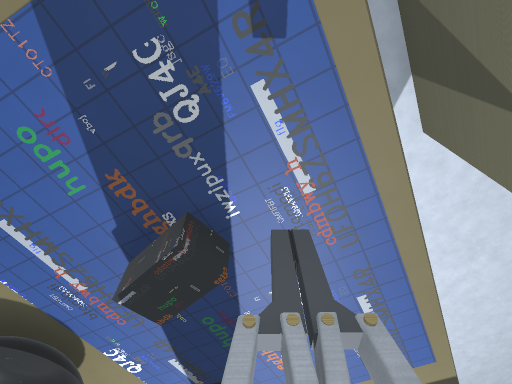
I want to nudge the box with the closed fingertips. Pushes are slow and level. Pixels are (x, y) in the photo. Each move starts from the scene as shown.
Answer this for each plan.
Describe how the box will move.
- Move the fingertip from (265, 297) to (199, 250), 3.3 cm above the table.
It slides, and turns counterclockwise by about 35° (seen from above).
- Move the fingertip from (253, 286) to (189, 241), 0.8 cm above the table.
It slides, and turns counterclockwise by about 45° (seen from above).
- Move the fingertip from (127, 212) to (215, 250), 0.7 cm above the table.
It slides, and turns clockwise by about 50° (seen from above).
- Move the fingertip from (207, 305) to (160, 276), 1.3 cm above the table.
It slides, and turns clockwise by about 35° (seen from above).
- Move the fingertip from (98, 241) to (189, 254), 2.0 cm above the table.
It slides, and turns clockwise by about 35° (seen from above).
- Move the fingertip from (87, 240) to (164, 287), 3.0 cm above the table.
It slides, and turns counterclockwise by about 30° (seen from above).
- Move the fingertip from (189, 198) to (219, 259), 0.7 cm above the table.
It slides, and turns clockwise by about 40° (seen from above).
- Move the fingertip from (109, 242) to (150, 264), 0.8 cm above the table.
It slides, and turns counterclockwise by about 20° (seen from above).
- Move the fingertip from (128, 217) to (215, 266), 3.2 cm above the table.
It slides, and turns clockwise by about 40° (seen from above).
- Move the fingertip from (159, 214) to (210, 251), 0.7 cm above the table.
It slides, and turns clockwise by about 50° (seen from above).
